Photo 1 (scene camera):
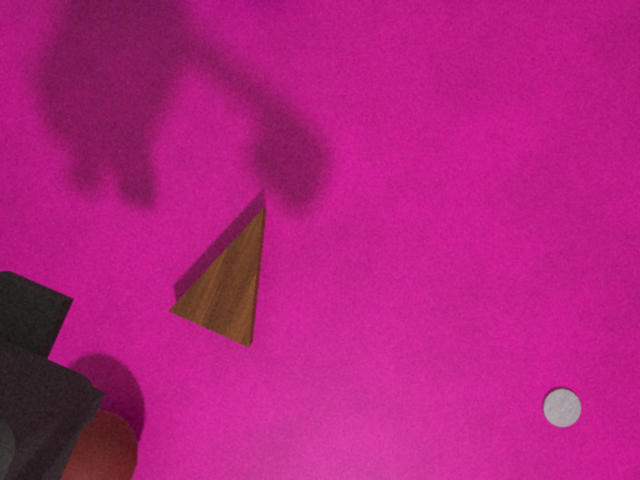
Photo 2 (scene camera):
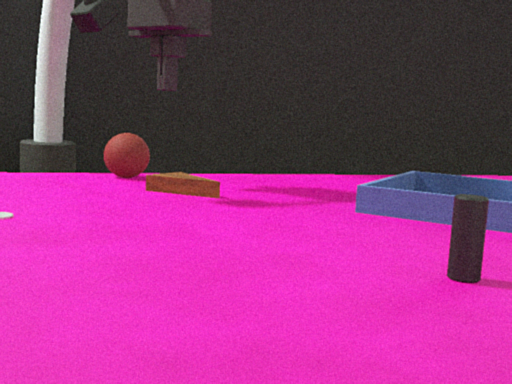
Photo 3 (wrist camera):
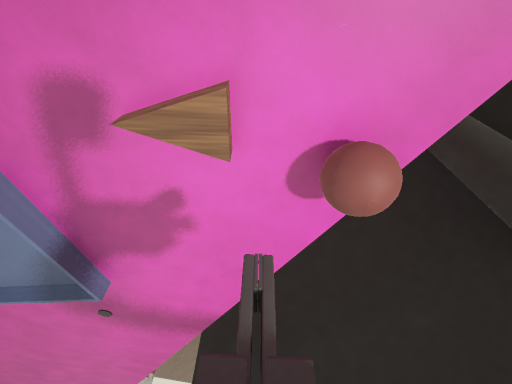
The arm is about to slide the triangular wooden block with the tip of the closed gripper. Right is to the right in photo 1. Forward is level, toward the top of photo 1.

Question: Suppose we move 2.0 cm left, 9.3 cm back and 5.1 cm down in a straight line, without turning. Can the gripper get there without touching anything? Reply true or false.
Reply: true
